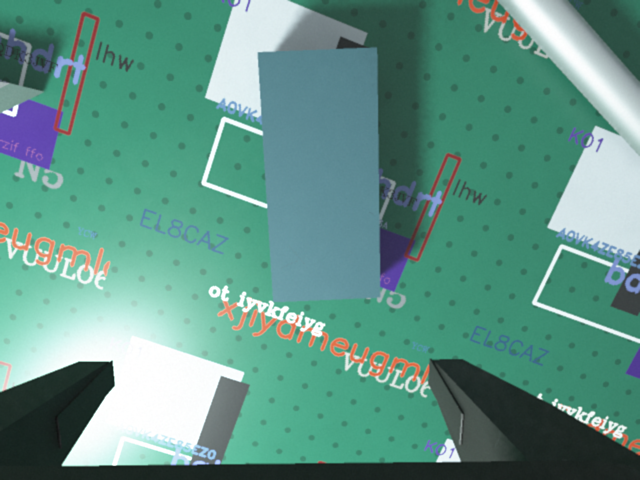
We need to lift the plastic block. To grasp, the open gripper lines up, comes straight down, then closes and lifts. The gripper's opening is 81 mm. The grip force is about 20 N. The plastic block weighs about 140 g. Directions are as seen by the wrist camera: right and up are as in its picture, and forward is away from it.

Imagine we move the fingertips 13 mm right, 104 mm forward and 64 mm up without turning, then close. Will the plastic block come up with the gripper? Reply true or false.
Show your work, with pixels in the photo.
Open fingertips: [241, 179] and [402, 180]
Their height above the table: 6 mm
Way in: clear.
The fingers overlap it by 20 mm from their tips.
Width at the pads: 51 mm
Once gripped, the pads press on it head-on.
Weight: about 140 g
Center of mass: [321, 180], 1 mm horizontally from the middle of where it's gripped
The pads can hold that.
Answer: true
